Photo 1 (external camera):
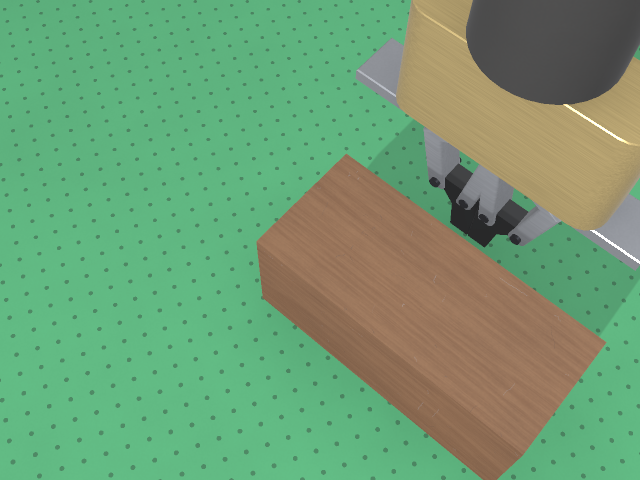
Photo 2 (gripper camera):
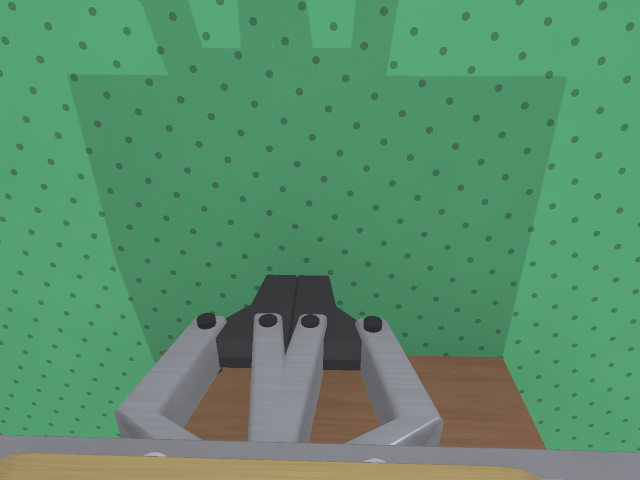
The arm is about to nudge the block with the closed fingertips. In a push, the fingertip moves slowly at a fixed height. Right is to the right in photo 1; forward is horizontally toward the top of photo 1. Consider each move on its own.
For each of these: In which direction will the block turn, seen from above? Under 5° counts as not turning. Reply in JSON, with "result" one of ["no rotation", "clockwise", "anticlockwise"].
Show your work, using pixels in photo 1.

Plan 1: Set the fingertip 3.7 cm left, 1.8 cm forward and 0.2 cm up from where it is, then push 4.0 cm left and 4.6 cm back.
Center of mass: (417, 317)
Path: (387, 188) to (295, 283)
Looking along the push, its line passes 5.0 cm right of the center of mass.
Pushing on the right turns it counterclockwise.
Answer: {"result": "anticlockwise"}

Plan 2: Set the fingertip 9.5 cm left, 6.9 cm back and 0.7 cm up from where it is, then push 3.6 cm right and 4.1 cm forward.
Center of mass: (417, 317)
Path: (246, 373) to (338, 277)
Looking along the push, its line passes 3.8 cm left of the center of mass.
Pushing on the left turns it clockwise.
Answer: {"result": "clockwise"}
